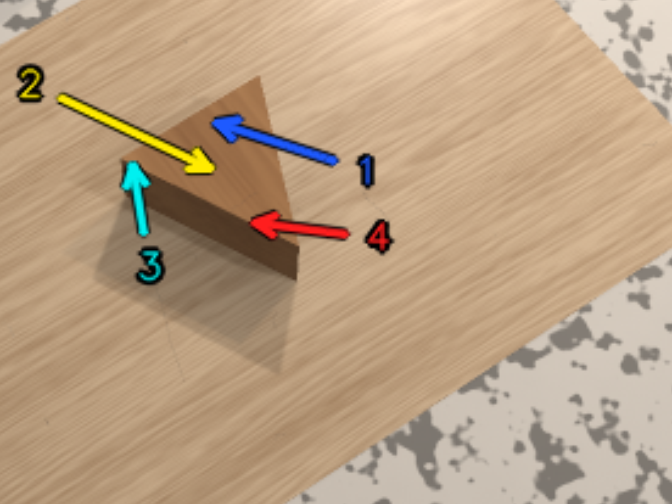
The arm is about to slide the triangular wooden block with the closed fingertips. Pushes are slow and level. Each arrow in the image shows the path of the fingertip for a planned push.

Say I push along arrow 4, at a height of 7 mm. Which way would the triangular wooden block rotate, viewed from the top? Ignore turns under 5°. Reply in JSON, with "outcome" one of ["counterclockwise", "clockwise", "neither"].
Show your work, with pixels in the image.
The push goes from [344, 234] to [254, 222].
In the image, it goes mostly left.
The center of mass is at [226, 177]. Projected to the push's height, it's at [226, 186].
The push's line passes below the center of mass.
Pushing left, below the center of mass, turns it clockwise.
Answer: {"outcome": "clockwise"}
